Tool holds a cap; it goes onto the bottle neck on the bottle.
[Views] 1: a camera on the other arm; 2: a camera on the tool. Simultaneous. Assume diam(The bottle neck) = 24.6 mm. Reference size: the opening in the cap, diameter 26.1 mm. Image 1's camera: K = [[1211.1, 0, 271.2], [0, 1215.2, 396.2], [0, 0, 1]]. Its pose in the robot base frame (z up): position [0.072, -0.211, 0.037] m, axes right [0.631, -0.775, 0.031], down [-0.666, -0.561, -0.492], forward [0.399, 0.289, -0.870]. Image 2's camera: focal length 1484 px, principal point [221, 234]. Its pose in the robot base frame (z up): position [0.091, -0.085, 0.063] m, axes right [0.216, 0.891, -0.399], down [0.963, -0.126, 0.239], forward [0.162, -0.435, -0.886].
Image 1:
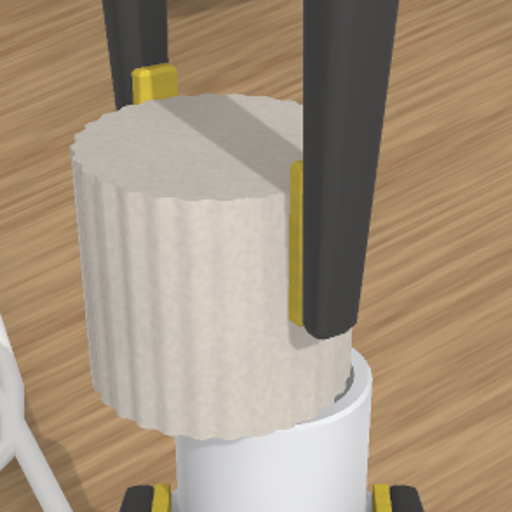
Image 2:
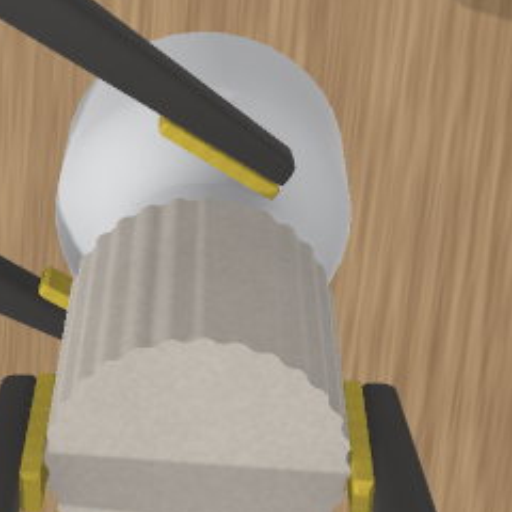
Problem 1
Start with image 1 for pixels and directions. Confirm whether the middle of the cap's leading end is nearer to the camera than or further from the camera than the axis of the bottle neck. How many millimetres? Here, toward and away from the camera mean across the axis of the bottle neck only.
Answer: Nearer, 3.7 mm

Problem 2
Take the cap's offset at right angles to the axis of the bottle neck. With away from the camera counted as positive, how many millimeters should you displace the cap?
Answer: 3.7 mm

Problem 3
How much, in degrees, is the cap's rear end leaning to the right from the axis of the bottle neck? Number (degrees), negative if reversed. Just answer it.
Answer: 0

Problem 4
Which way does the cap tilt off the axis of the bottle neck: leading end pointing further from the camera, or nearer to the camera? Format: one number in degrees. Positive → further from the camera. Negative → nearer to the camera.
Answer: 0

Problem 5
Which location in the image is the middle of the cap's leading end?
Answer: [221, 366]

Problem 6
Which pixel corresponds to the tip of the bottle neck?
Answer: [272, 372]

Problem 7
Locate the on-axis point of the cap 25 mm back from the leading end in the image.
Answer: [216, 167]

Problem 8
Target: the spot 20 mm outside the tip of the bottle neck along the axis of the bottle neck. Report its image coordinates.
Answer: [273, 222]

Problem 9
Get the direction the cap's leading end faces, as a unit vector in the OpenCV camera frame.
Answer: [0.00, 0.84, 0.54]

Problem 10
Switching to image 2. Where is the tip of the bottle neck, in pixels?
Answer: [199, 348]

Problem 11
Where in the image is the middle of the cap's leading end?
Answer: [201, 312]

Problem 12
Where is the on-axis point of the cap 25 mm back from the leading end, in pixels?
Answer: [197, 447]

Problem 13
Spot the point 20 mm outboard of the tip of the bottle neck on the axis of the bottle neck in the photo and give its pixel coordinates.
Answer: [196, 452]

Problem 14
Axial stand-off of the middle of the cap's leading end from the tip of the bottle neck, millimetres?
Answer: 3.2 mm

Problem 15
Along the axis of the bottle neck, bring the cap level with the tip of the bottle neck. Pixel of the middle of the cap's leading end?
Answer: [201, 297]

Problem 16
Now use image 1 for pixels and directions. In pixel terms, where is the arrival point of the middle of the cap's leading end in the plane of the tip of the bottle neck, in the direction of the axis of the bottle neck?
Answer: [221, 388]
